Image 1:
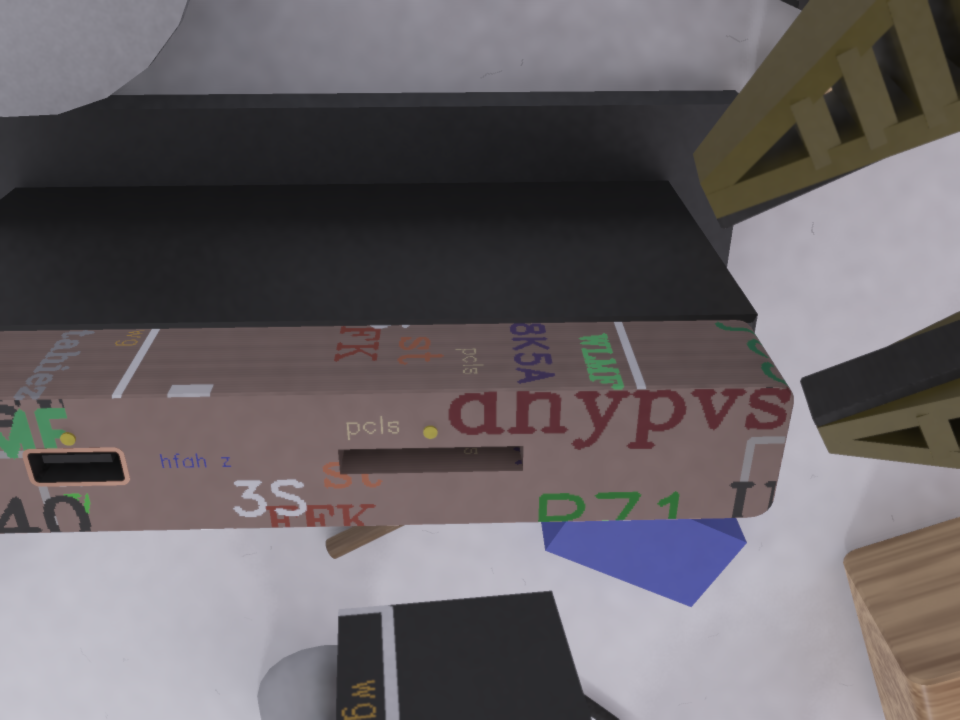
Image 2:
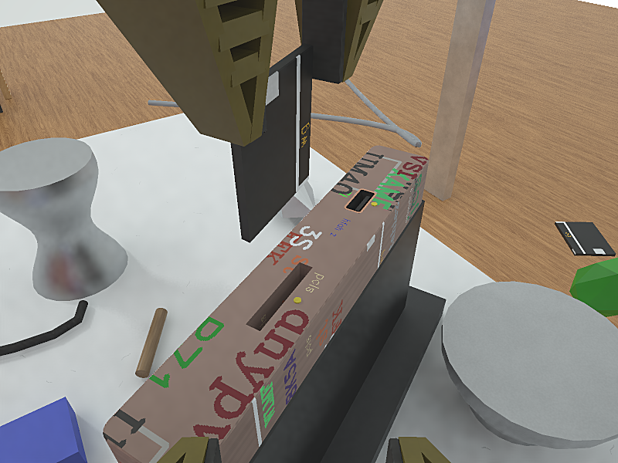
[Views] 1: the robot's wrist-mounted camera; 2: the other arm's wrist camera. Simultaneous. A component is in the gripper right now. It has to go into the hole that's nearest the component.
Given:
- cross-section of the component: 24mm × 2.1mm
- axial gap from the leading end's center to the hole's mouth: 30.2 mm
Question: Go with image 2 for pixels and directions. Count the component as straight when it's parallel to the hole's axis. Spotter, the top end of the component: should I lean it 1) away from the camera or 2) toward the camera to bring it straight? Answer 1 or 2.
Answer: 1
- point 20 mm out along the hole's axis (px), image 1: [429, 556]
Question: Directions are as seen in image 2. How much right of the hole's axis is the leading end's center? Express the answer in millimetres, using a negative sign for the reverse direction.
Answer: 0.3
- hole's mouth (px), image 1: [431, 460]
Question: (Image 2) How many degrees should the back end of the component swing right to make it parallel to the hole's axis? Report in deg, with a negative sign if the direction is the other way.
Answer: -1
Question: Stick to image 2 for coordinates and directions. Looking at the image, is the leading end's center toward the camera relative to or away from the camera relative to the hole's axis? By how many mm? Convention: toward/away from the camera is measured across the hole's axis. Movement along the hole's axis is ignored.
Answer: 2.8 mm toward
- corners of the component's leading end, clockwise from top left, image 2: [301, 176], [308, 179], [250, 243], [241, 239]
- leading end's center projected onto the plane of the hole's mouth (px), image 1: [446, 449]
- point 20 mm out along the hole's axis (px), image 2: [277, 235]
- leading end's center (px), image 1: [446, 606]
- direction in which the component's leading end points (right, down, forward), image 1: [-0.12, -0.41, 0.90]
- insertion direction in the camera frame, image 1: [-0.03, -0.50, 0.87]
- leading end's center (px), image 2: [277, 207]
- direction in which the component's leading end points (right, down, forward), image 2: [-0.02, 0.70, 0.72]
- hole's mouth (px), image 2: [281, 294]
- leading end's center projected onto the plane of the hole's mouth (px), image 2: [282, 301]
